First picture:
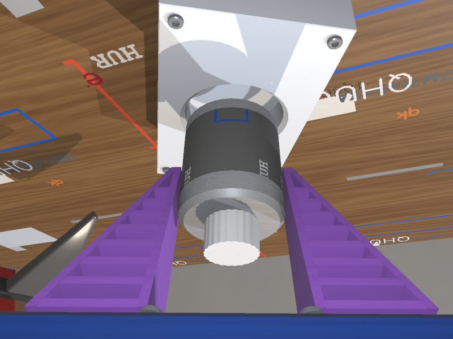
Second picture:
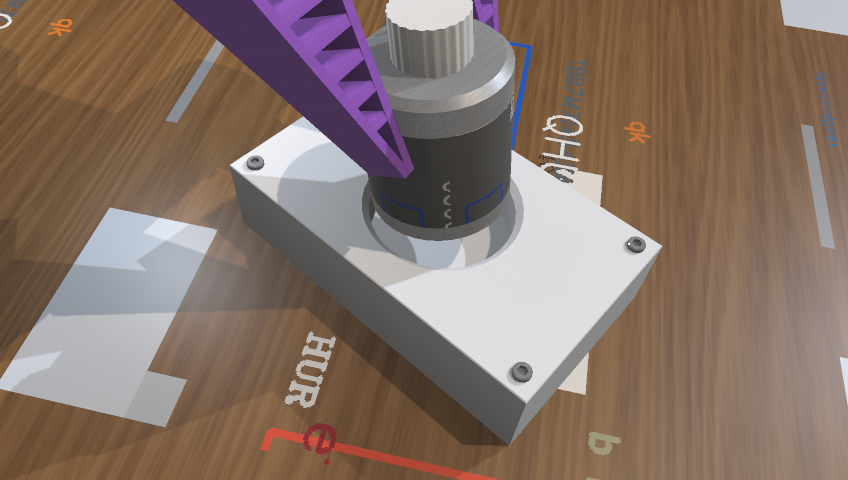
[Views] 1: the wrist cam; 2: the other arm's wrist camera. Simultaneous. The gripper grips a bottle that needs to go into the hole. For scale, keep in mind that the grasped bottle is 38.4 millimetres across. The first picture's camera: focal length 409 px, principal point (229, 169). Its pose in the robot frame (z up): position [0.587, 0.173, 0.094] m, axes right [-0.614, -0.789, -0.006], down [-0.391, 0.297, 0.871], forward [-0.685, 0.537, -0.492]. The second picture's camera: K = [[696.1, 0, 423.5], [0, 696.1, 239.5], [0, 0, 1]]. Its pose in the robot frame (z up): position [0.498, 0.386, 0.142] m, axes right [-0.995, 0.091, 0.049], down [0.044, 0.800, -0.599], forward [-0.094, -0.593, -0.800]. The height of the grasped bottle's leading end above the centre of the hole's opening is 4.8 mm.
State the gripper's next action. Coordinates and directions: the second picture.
Swing the bottle's back end 7° right and 4° closer to the camera, pivoting on its leading end. Then push it straight in.
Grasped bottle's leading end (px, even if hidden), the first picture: (231, 128)
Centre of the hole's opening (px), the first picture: (234, 120)
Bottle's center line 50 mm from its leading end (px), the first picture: (231, 233)
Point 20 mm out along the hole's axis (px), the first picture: (234, 160)
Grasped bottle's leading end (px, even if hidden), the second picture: (440, 193)
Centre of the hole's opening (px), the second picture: (443, 203)
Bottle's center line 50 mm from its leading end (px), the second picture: (430, 38)
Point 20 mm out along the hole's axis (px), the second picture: (448, 155)
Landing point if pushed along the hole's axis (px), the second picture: (439, 204)
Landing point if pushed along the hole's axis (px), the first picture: (231, 119)
